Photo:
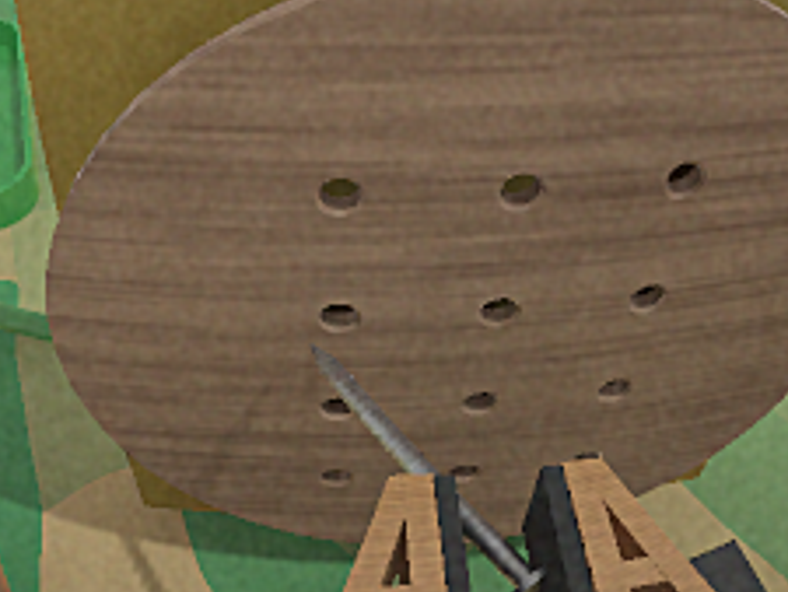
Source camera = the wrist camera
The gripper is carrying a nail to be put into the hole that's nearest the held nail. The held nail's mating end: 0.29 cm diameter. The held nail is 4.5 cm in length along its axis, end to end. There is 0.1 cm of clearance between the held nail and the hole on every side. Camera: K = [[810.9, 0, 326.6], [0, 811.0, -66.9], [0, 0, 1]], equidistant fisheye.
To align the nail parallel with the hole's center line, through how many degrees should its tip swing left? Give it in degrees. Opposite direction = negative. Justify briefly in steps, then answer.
Tip at (311, 344)
30 mm back along its center line: (449, 500)
If it were straight, that would be at (307, 538)
The difference has a component of 143.7 px right
At about 8.98 px/mm, that's 143.7 / 8.98 = 16.0 mm
Its rear end leans asin(16.0 / 30) = 32° that way, so its tip points left
Answer: -32
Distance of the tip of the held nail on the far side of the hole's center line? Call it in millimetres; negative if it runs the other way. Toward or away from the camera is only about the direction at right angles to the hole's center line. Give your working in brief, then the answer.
Tip at (311, 344), hole at (339, 318)
Gap along the axis ≈ 1.9 mm
Pushed straight in, it lands at (311, 334)
Its miss has a component of 15.9 px away from the camera
Scale that way ≈ 4.68 px/mm
Offset = 15.9 / 4.68 = 3.4 mm
Answer: 3.4
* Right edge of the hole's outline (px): (357, 318)
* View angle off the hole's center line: 48°
